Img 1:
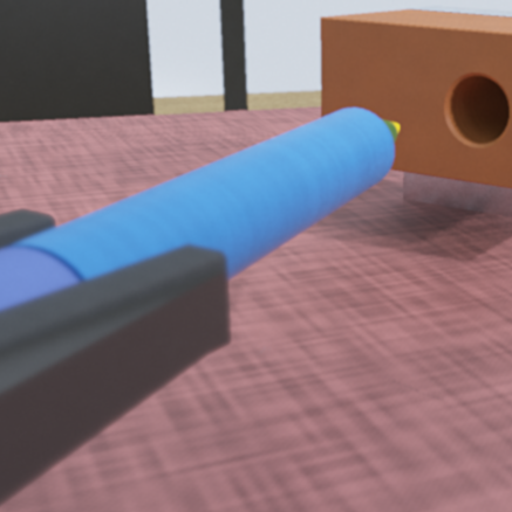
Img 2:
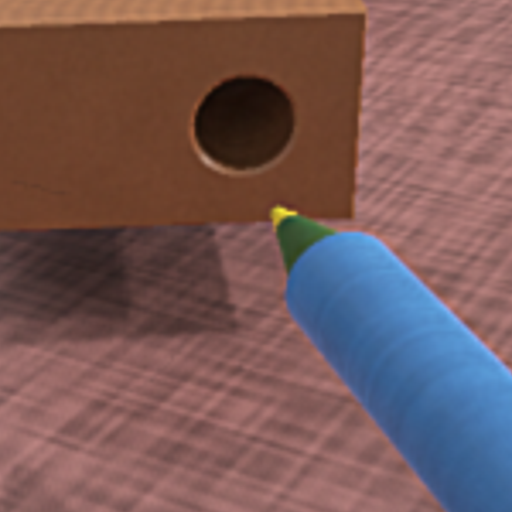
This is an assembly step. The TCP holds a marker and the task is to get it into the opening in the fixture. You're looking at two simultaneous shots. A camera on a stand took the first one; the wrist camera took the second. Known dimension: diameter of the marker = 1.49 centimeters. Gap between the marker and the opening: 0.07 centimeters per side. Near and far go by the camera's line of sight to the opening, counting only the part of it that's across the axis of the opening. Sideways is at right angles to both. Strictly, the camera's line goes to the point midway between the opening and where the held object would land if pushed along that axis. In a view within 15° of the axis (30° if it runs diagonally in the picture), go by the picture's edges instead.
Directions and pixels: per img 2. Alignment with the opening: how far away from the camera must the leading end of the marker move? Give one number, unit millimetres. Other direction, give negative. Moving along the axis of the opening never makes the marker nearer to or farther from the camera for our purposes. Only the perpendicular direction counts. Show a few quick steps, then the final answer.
Img 2: leading end at (276, 212), opening at (244, 125)
Img 1: leading end at (396, 126), opening at (477, 110)
Let g be the gap along the axis, d the offset away from img 2's camera, and s the offset to the right in img 2
s ≈ 0.4 mm
In img 2 it looks 12.9 mm out along the axis: 0.39 g + 0.92 d = 12.9
In img 1 it looks 16.8 mm out along the axis: 0.47 g + 0.03 d - 0.88 s = 16.8
Solving: g = 36.6 mm, d = -1.5 mm
Answer: 1.5
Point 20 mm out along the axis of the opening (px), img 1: (436, 122)
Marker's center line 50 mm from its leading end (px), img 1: (294, 180)
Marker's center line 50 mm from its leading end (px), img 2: (433, 390)
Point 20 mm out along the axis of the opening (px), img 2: (260, 174)
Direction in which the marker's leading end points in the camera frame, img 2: [-0.18, -0.44, 0.88]
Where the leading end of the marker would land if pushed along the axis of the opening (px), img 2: (244, 117)
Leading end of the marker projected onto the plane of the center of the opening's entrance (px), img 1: (477, 104)
